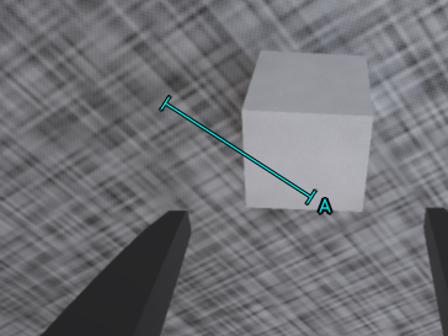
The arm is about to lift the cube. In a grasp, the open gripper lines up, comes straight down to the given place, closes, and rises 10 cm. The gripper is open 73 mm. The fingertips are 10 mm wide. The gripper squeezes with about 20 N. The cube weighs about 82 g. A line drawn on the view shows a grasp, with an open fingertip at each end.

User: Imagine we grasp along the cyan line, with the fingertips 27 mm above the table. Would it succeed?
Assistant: No.
